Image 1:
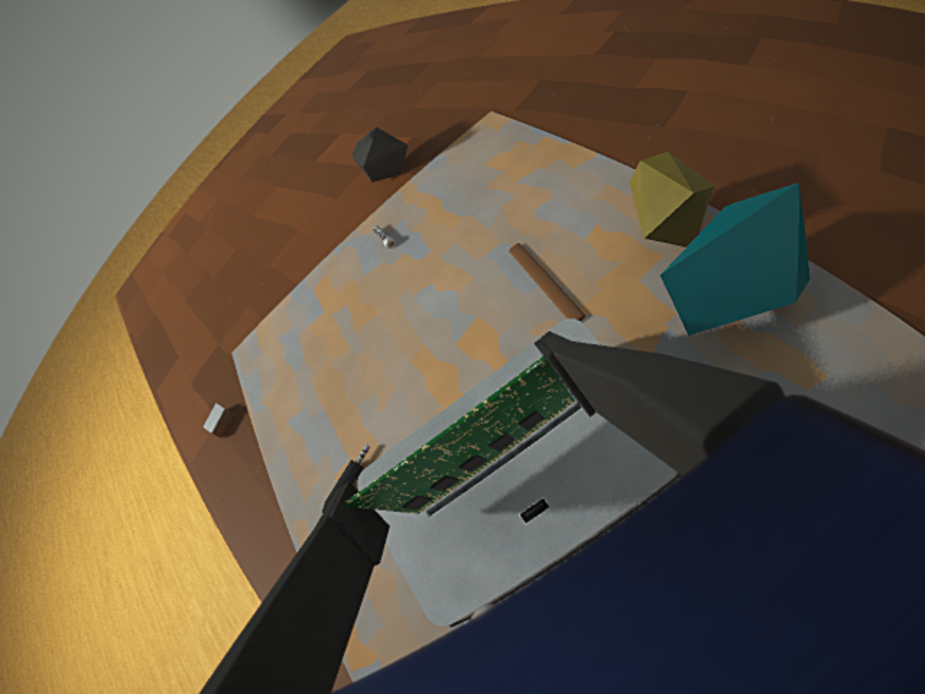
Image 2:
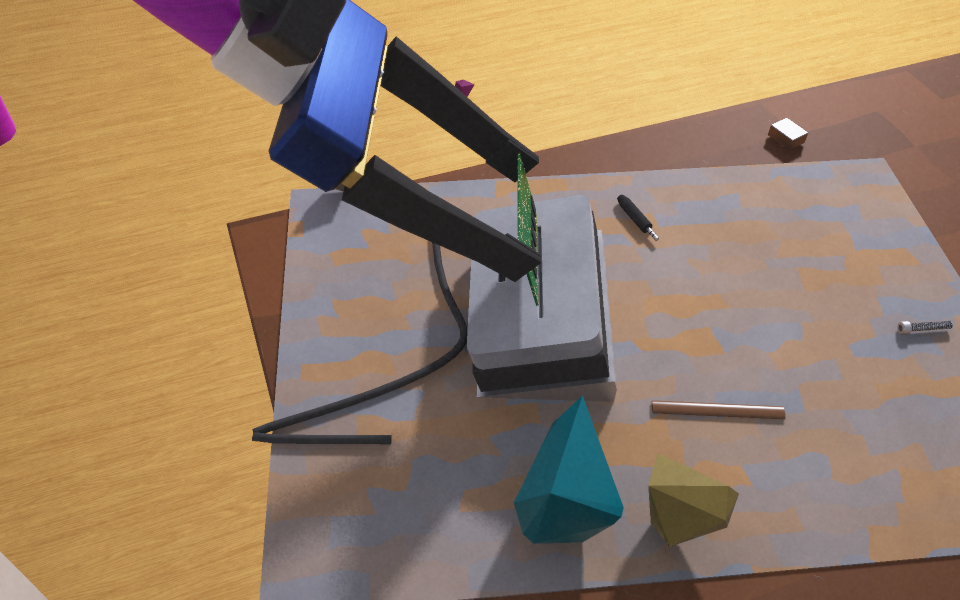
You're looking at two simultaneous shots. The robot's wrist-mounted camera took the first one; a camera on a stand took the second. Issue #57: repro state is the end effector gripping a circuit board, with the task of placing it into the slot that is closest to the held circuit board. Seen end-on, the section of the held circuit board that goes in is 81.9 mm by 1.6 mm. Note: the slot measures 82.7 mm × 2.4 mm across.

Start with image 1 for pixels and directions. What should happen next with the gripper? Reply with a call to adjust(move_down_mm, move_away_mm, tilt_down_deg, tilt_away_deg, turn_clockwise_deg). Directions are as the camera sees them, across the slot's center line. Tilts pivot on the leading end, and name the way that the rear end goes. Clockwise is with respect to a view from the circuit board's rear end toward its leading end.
adjust(0.0, -0.1, 0, 0, 0)
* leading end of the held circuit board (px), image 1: (494, 458)
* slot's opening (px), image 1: (502, 462)
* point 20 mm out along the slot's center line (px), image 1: (487, 455)
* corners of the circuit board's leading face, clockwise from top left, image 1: (420, 508), (569, 401), (572, 404), (422, 511)
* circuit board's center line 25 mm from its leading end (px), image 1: (473, 450)
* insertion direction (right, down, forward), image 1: [0.36, 0.32, 0.88]
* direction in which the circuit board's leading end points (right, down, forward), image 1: [0.36, 0.32, 0.88]
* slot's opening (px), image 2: (539, 269)
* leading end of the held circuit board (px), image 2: (536, 258)
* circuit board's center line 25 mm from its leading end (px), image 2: (529, 231)
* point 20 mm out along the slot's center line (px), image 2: (533, 249)
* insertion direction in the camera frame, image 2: [0.24, 0.64, 0.73]
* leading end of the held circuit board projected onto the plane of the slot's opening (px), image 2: (539, 269)
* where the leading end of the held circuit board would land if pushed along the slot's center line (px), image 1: (502, 462)

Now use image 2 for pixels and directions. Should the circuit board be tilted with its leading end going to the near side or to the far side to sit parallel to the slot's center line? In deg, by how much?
0 degrees
